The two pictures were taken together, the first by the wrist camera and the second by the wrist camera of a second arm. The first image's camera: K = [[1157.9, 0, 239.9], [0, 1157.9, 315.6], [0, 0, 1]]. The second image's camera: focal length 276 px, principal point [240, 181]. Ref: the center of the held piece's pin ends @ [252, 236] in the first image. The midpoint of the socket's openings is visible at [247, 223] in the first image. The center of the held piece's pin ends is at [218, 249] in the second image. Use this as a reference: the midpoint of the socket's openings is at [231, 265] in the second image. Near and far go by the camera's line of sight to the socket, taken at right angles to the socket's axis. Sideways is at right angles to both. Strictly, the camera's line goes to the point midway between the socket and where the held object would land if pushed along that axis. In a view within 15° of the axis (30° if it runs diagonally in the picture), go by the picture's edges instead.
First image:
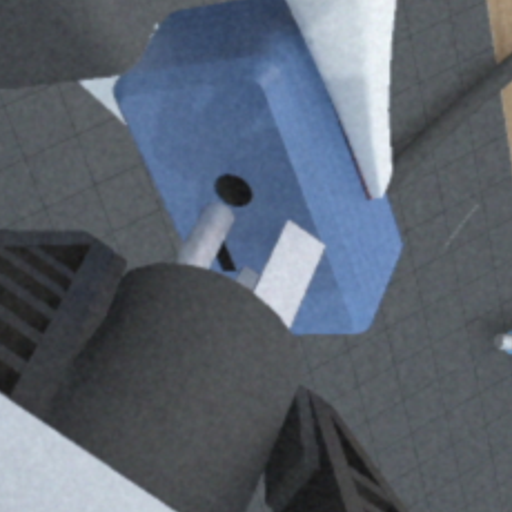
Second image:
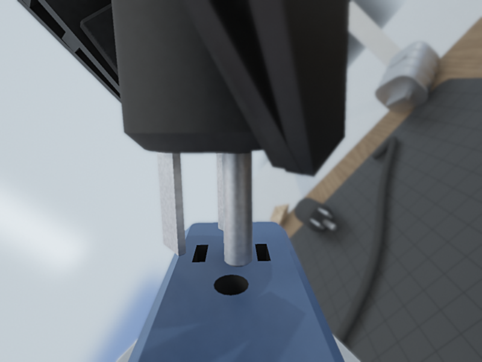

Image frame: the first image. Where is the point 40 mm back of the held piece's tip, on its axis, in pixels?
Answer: [144, 453]

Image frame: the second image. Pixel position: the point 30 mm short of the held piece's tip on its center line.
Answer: [213, 77]

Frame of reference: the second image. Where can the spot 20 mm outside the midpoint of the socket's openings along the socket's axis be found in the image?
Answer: [230, 159]

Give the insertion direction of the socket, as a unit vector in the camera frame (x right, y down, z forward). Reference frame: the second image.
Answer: [0.00, 0.97, 0.23]

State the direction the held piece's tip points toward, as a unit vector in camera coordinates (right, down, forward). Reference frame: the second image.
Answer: [0.01, 0.98, 0.19]

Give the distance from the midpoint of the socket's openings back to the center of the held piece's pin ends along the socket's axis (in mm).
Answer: 3.4 mm

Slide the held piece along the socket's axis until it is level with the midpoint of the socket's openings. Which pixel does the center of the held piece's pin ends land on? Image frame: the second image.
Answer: [219, 266]

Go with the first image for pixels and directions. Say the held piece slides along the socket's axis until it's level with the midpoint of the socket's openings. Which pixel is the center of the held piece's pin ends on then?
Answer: [260, 221]

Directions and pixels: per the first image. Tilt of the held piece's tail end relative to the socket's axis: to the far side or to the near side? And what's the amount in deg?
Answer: far side, 1 deg

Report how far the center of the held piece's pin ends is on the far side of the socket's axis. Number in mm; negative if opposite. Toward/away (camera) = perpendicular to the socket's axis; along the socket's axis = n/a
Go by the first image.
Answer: -1.7

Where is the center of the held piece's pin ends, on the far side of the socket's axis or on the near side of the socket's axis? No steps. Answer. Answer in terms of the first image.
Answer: near side

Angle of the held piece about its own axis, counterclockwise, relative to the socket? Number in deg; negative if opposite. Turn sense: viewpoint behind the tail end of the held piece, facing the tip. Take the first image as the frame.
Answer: 38

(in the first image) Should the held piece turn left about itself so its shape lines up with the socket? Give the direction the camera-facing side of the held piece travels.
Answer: no

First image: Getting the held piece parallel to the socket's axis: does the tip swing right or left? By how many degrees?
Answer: right, 2 deg

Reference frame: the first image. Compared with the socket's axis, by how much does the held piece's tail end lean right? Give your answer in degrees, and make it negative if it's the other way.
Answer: 2
